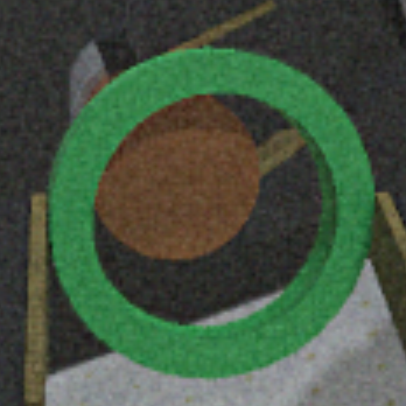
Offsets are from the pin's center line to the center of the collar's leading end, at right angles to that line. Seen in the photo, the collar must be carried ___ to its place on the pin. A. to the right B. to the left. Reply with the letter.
B

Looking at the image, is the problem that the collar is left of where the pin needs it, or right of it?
It's right of it.

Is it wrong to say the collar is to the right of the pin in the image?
No

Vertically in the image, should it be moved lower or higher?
Higher

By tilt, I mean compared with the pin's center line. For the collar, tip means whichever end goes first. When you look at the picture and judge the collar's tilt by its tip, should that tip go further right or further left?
The tip should go further right.

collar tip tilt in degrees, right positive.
-6
